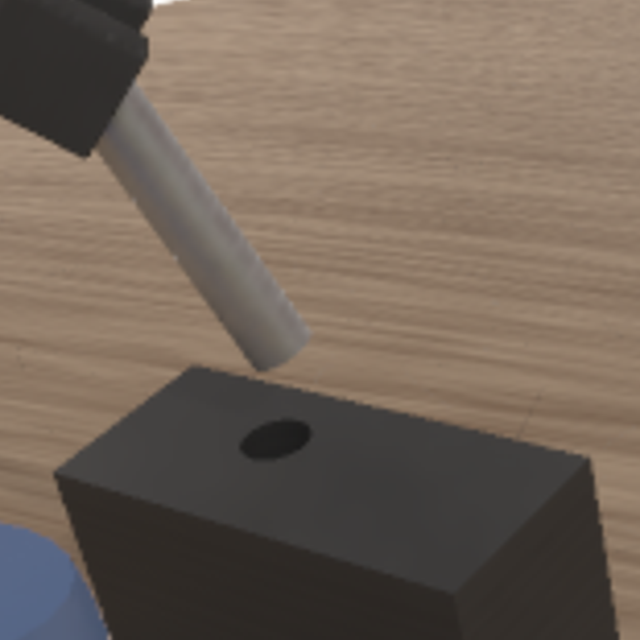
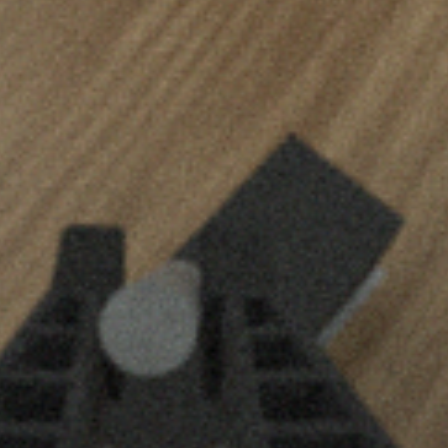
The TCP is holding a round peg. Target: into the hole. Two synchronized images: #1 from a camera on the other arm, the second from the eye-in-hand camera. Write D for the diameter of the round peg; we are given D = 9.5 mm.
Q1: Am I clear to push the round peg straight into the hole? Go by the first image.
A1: Not yet. Tilt the round peg's tail end 19 degrees to the right and 5 degrees toward the viewer, pivoting on its tip. Shift the round peg 0.4 cm to the left and 0.3 cm toward the viewer. Then slide it straight in.
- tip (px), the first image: x=282, y=349
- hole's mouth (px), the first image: x=275, y=439
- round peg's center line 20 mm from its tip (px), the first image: x=201, y=236
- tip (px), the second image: x=177, y=285
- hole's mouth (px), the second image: x=192, y=321
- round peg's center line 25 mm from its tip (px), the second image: x=171, y=293
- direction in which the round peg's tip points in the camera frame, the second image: [0.05, 0.26, 0.97]
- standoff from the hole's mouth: 1.2 cm
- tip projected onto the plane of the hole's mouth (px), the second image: x=176, y=302
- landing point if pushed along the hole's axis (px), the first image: x=301, y=422
